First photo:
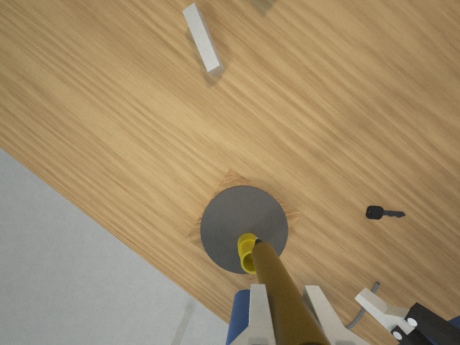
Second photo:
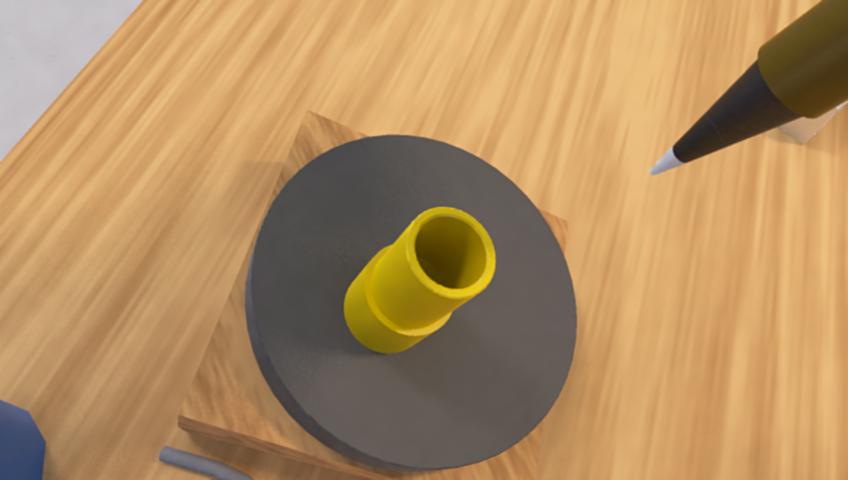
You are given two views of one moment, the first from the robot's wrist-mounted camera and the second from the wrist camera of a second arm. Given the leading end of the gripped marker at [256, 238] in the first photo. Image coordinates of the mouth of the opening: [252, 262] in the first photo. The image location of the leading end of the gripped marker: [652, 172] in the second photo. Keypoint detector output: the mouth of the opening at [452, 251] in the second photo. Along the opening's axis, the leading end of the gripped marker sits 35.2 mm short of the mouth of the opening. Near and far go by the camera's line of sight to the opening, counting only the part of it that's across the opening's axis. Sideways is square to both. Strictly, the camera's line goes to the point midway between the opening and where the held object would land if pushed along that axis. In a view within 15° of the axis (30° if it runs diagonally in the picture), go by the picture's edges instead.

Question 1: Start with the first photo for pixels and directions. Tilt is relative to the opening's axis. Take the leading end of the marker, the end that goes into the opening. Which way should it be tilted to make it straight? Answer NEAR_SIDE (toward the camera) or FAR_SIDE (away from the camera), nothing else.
NEAR_SIDE

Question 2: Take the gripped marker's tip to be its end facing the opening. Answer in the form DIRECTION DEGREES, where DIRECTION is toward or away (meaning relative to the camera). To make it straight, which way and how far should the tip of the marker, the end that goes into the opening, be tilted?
toward 2

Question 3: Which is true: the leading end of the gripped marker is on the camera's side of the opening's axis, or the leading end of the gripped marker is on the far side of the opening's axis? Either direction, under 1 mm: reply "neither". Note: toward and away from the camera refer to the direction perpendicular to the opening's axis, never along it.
Camera's side

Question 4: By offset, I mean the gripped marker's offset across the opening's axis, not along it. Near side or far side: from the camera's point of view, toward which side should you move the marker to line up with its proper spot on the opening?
Far side

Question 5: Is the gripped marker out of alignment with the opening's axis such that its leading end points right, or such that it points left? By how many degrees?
1° left
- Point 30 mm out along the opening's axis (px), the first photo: [255, 277]
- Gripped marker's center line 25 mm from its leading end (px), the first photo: [260, 248]
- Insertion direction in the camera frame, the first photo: [0.01, 0.00, 1.00]
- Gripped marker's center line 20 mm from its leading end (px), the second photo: [720, 127]
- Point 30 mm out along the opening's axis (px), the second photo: [507, 201]
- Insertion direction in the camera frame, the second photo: [-0.36, 0.38, 0.85]
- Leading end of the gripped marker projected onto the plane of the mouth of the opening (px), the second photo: [568, 229]
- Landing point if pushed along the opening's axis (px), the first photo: [252, 227]
